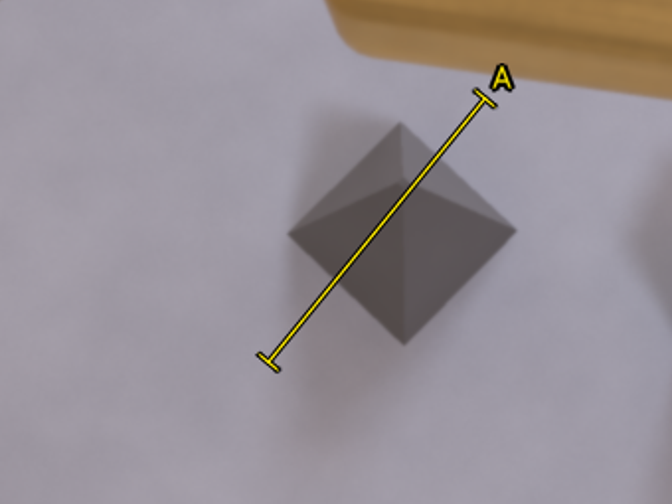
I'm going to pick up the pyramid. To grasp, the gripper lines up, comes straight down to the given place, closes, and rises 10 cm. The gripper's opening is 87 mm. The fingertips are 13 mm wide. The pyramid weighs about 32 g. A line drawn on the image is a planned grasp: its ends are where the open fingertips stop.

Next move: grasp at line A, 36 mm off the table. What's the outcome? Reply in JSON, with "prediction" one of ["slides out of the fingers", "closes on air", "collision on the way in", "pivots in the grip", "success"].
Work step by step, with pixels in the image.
Open fingertips: (268, 362) and (485, 98)
Way in: clear.
The fingers overlap it by 15 mm from their tips.
Width at the pads: 13 mm
Once gripped, the pads press on it about 25° from head-on.
Weight: about 32 g
Center of mass: (402, 220), 0 mm horizontally from the middle of where it's gripped
The pads can hold that.
Answer: {"prediction": "success"}
